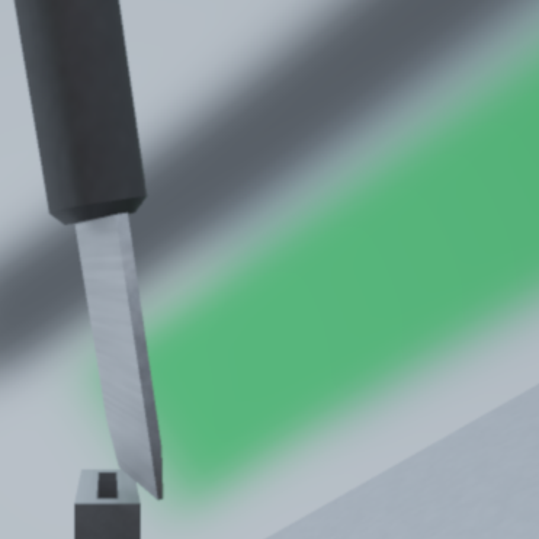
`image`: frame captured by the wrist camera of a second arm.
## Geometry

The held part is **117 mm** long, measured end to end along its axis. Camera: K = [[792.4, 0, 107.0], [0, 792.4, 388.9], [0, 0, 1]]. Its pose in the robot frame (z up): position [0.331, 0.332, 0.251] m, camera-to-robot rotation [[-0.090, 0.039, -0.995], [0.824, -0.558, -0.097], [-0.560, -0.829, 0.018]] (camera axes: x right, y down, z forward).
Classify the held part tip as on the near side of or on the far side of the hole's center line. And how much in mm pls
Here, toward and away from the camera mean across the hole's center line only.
near side, 6.0 mm
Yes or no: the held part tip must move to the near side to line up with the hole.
no
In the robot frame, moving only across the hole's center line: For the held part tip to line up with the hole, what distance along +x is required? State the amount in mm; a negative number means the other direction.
-5.6
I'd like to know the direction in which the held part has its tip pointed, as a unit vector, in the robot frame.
[-0.17, -0.43, -0.89]
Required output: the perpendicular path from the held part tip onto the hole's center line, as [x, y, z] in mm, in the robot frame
[-5.6, -4.5, 3.2]
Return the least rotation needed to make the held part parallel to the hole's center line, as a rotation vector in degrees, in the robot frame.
[-8, -7, 5]
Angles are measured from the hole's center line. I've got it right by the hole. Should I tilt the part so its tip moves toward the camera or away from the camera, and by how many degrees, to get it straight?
Tip toward the camera, 8°
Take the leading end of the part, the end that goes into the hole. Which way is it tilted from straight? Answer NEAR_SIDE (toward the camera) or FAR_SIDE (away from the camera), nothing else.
FAR_SIDE
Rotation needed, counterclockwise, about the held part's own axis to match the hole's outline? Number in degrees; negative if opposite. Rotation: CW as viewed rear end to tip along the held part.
-15
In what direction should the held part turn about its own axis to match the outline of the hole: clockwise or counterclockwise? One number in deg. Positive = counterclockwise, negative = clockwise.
-15
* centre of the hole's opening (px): (107, 484)
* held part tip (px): (139, 481)
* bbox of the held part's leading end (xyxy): [118, 465, 163, 500]
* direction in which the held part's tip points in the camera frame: [0.15, 0.97, 0.19]
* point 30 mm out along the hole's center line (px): (107, 299)
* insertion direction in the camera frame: [0.00, 1.00, 0.06]
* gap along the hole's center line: 1.5 mm
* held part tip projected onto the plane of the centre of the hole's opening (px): (139, 491)
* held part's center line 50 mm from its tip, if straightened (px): (140, 155)
